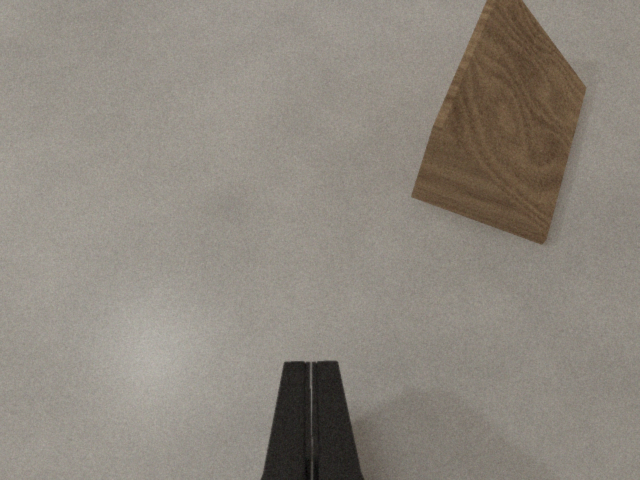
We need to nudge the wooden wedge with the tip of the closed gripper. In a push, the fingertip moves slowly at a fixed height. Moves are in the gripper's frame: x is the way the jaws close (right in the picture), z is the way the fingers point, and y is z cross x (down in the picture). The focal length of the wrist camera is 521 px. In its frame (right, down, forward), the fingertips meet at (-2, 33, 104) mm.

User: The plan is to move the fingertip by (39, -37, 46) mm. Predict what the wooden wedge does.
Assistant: It slides along with almost no turn.

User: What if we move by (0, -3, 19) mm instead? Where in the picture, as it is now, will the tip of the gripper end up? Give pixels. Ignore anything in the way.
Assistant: (310, 339)
